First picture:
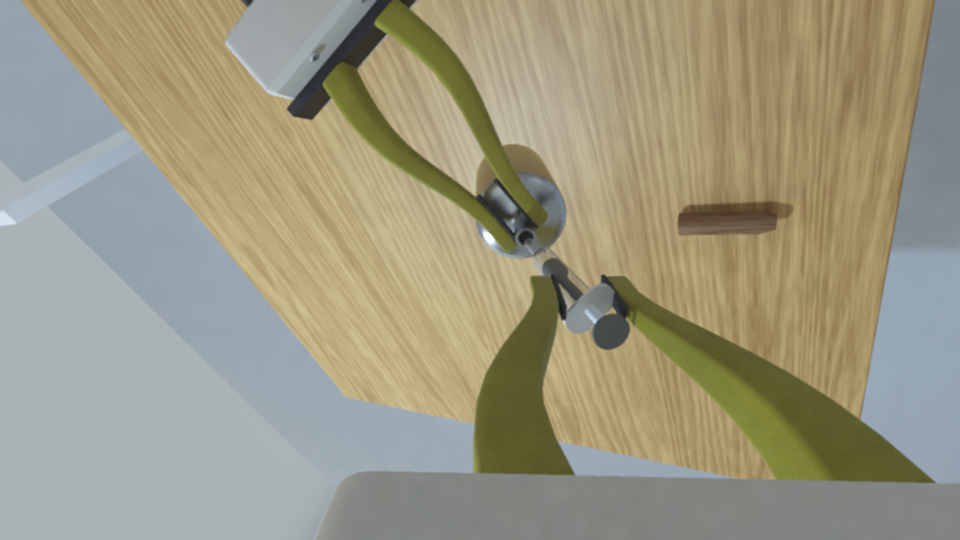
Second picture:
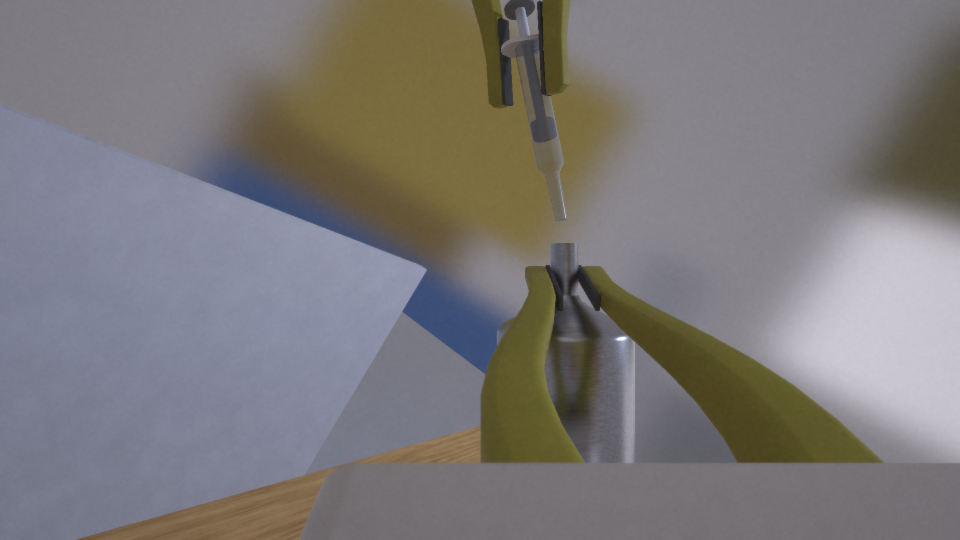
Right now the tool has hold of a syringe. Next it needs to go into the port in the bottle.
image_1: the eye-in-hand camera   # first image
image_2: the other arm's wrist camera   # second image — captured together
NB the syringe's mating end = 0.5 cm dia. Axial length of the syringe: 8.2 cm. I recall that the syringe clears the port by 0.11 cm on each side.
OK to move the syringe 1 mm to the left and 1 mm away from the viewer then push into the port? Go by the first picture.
No. Swing the syringe's rear end 12° to the left, pivoting on its tip. Then make that move, and guide it straight in.
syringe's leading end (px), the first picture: (528, 242)
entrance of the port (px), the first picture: (525, 238)
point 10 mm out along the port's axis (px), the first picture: (527, 246)
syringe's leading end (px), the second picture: (561, 219)
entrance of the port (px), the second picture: (564, 243)
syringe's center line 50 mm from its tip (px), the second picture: (535, 87)
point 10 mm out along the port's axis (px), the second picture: (564, 215)
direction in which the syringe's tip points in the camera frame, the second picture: [0.17, 0.98, -0.10]
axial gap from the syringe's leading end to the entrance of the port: 8 mm
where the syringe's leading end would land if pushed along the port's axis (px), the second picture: (561, 243)
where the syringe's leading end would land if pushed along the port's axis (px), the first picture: (527, 236)
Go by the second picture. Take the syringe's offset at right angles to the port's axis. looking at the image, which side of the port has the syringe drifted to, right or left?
left
